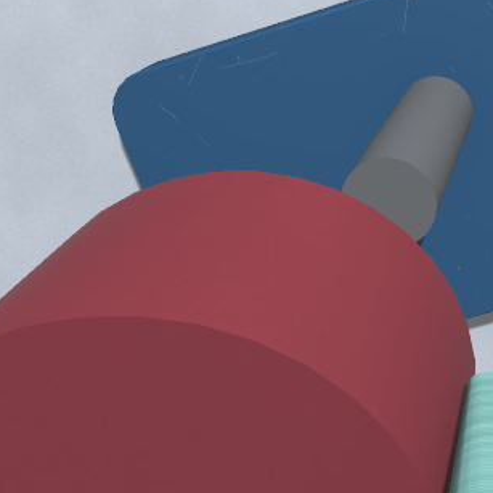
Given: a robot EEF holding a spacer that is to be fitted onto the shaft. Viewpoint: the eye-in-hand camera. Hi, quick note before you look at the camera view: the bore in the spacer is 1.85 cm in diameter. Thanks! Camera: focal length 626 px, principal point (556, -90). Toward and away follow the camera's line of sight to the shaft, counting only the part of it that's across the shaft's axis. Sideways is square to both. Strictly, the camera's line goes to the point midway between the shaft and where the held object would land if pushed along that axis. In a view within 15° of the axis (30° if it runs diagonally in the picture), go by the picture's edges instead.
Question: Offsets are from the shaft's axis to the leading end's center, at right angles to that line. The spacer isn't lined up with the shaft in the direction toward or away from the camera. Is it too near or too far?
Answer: Too near
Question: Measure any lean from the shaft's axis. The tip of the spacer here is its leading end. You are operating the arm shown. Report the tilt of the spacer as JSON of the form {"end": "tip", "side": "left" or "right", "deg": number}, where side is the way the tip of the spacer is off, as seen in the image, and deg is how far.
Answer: {"end": "tip", "side": "left", "deg": 4}
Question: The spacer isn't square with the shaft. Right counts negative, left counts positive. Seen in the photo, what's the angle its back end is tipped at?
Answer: -4°
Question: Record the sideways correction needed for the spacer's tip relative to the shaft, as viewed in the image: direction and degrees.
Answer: Right, 4°
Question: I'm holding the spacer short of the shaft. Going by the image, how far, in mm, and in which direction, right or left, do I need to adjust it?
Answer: 5 mm, right
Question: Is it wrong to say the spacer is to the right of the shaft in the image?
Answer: Yes
